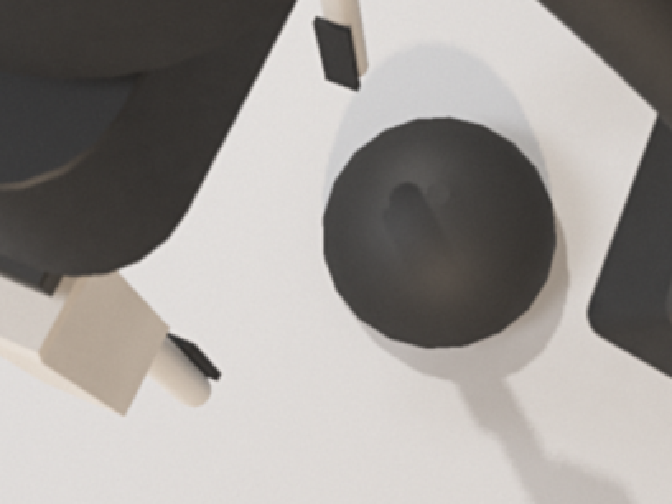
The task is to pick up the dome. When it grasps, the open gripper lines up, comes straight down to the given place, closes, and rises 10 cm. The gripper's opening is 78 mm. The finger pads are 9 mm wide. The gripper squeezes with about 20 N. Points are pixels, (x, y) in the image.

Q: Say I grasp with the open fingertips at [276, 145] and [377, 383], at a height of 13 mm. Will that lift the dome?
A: No
